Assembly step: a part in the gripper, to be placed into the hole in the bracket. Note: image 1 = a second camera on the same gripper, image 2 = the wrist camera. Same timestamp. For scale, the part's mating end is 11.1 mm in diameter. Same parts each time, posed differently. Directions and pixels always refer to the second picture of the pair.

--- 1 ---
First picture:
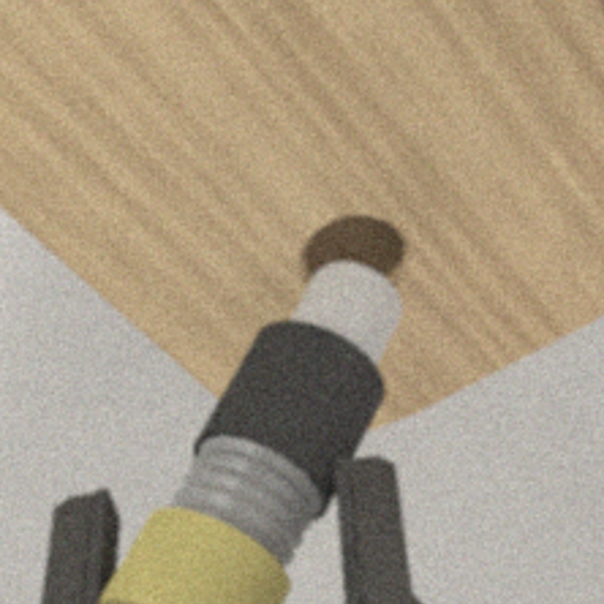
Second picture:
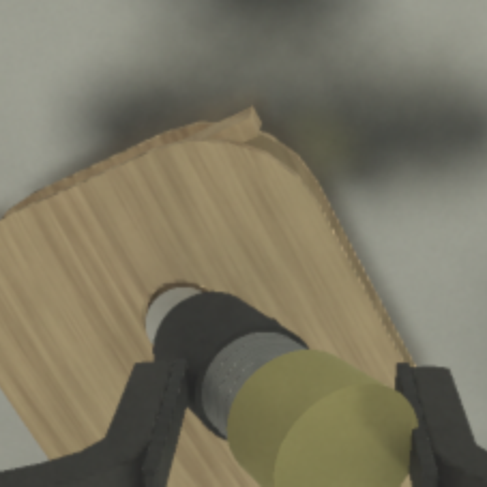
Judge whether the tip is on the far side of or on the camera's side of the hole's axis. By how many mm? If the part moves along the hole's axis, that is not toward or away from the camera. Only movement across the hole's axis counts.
2 mm to the camera's side

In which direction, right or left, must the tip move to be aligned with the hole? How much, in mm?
0 mm

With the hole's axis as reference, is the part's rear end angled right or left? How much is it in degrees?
24° right

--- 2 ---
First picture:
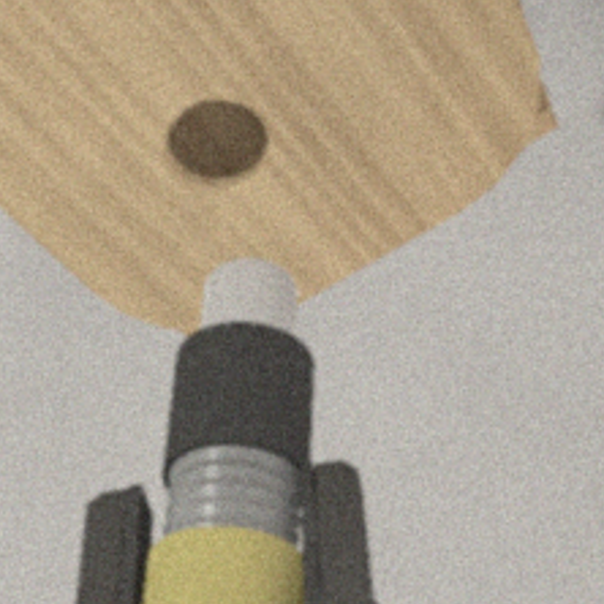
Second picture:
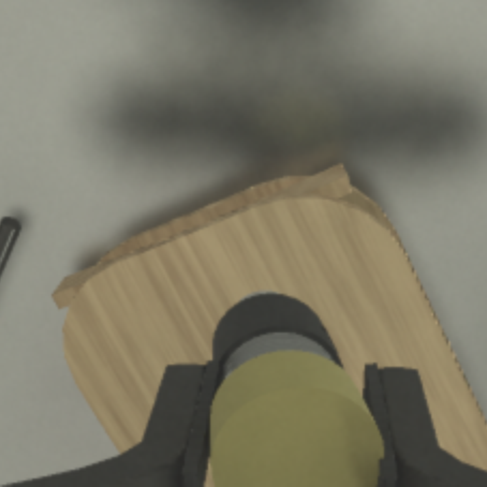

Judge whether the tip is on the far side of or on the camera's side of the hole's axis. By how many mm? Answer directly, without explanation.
12 mm to the camera's side

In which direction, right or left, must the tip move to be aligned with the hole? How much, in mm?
2 mm right

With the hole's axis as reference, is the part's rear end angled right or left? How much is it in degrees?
6° right

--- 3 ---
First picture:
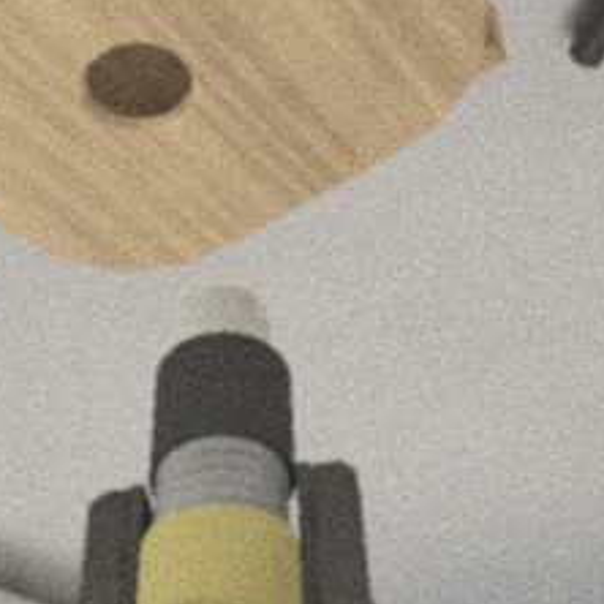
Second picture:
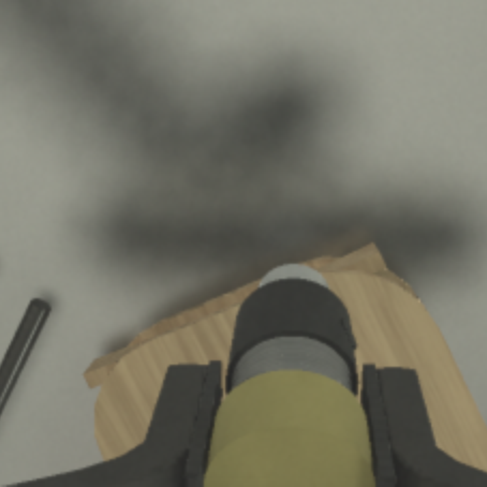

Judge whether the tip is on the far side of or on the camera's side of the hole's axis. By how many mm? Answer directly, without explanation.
28 mm to the camera's side

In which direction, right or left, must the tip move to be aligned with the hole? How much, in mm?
2 mm right

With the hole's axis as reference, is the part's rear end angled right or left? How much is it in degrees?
2° left

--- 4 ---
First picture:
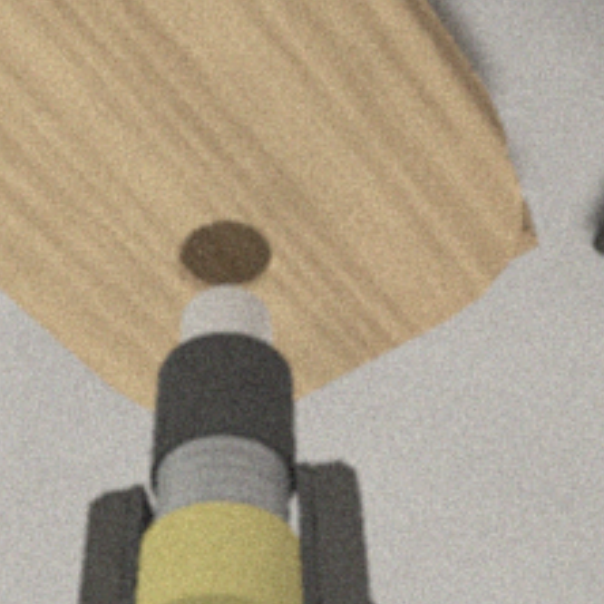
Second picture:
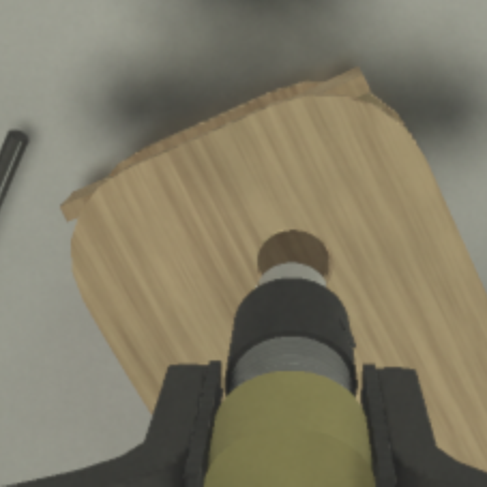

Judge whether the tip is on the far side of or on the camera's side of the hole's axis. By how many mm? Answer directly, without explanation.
0 mm

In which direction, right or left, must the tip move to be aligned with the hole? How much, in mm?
0 mm

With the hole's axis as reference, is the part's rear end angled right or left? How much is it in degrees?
0°
